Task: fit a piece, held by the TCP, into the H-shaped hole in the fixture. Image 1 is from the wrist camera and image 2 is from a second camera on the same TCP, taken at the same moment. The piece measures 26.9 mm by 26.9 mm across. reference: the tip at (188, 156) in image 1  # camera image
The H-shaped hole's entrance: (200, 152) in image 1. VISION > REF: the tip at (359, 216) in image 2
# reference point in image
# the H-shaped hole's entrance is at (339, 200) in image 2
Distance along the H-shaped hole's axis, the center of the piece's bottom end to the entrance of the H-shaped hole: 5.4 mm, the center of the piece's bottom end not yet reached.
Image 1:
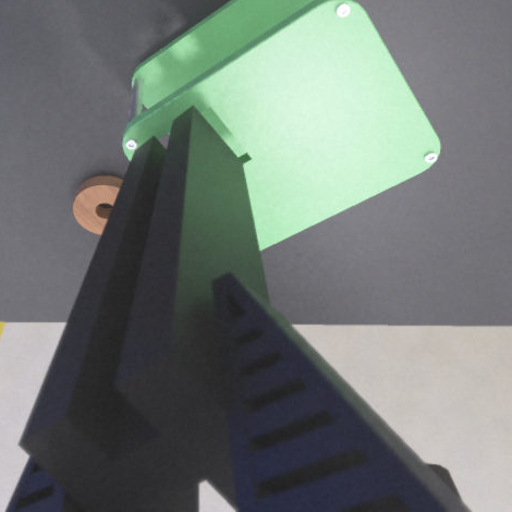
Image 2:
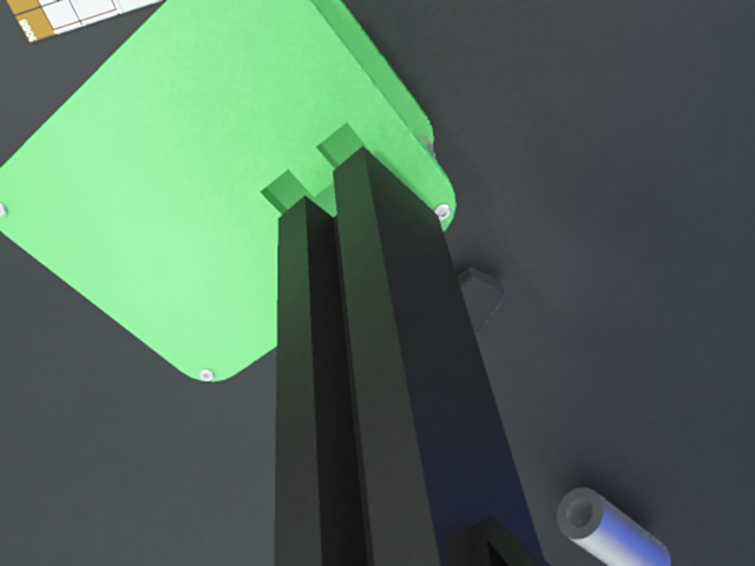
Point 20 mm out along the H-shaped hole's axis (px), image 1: (204, 187)
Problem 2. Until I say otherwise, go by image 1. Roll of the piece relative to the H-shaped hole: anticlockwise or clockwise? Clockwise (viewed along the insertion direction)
Anticlockwise
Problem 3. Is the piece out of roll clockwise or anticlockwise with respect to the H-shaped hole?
Anticlockwise
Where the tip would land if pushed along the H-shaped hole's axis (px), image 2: (359, 206)
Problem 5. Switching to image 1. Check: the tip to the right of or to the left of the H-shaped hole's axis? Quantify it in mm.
Left, 4.5 mm
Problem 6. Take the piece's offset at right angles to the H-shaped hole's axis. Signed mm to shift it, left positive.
-4.5 mm
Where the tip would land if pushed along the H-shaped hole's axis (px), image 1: (187, 147)
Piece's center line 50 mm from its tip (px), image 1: (180, 234)
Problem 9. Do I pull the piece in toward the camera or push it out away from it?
Push it out away from the camera, 2.5 mm.
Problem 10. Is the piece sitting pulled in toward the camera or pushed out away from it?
Pulled in toward the camera, 2.5 mm.
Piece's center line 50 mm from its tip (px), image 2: (385, 390)
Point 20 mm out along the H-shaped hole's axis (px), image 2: (336, 238)
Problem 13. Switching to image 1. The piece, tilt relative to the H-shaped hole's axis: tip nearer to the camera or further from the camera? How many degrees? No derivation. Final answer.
Further, 13 degrees
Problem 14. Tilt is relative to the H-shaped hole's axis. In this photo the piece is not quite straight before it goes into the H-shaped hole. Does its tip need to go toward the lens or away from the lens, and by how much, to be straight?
Toward the lens, 13°
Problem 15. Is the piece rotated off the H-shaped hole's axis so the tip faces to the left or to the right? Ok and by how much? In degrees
Right, 3 degrees
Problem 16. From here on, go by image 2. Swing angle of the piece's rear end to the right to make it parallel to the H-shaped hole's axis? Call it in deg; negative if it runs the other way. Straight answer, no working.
-6
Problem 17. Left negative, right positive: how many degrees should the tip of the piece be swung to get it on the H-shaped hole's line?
6°
